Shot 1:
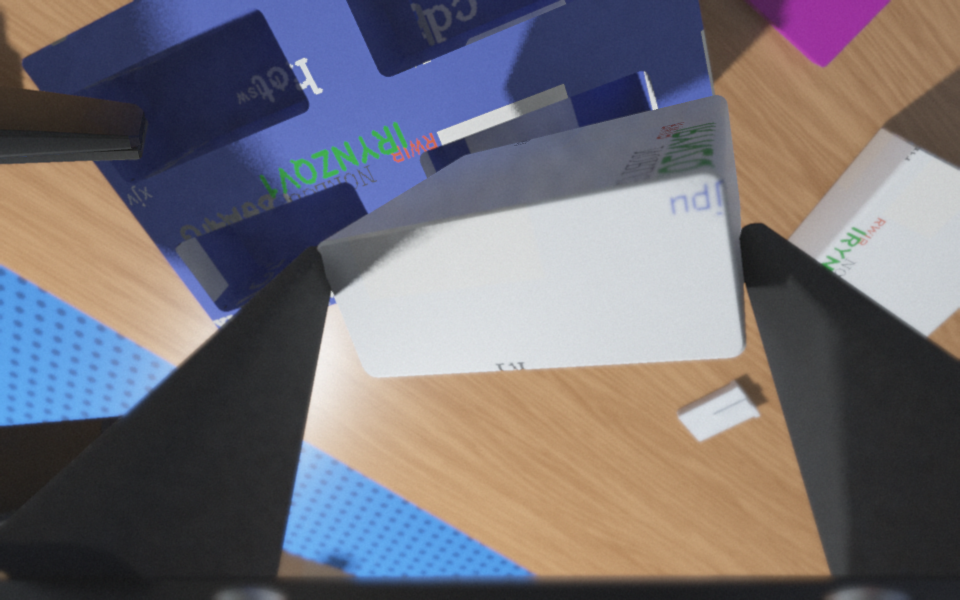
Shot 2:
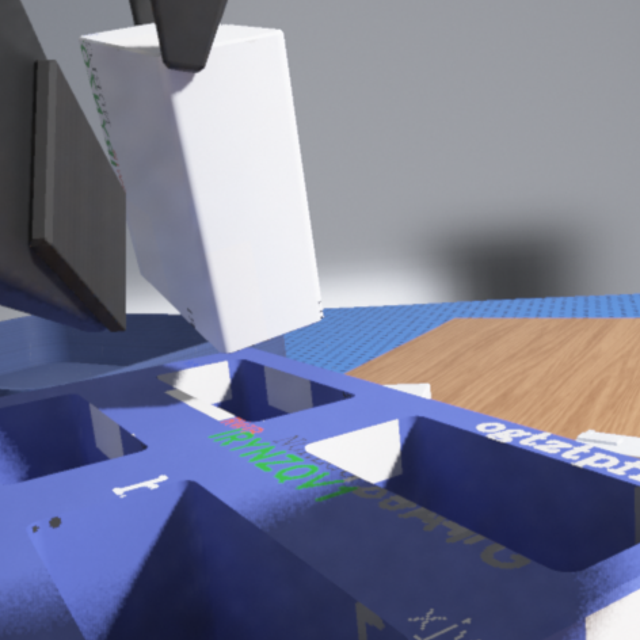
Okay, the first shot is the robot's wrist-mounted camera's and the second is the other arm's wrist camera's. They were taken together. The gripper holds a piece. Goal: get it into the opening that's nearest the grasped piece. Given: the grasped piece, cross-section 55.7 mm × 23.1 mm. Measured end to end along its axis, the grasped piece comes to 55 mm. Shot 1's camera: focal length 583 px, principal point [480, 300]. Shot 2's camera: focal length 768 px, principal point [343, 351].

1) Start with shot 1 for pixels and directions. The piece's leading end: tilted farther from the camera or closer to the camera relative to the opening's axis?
Farther

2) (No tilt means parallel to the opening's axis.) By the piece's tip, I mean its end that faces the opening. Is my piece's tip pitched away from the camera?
Yes.

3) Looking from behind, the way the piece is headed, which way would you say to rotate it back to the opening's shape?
Counterclockwise.

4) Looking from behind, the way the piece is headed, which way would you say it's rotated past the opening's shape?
Clockwise.

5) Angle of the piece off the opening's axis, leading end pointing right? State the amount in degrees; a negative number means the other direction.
+15.4

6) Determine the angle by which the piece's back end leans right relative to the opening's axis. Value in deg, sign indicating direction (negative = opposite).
-15.4

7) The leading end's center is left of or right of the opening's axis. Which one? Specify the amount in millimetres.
Right, 9.8 mm

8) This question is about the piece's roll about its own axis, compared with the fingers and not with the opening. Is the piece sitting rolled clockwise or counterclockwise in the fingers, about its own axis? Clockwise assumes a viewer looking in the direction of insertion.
Counterclockwise
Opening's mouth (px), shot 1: [542, 160]
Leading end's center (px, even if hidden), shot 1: [590, 182]
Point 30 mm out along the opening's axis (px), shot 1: [545, 211]
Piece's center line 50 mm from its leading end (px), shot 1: [518, 279]
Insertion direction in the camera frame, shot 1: [0.07, -0.54, 0.84]
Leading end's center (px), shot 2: [223, 294]
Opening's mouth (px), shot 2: [245, 385]
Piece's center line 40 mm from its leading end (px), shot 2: [185, 115]
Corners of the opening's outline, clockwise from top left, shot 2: [152, 376], [242, 358], [360, 396], [250, 423]
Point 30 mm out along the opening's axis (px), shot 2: [228, 248]
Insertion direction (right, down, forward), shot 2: [0.09, 0.98, 0.20]
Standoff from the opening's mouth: 19.4 mm
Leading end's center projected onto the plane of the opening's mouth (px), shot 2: [233, 377]
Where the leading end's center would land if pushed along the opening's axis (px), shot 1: [583, 152]
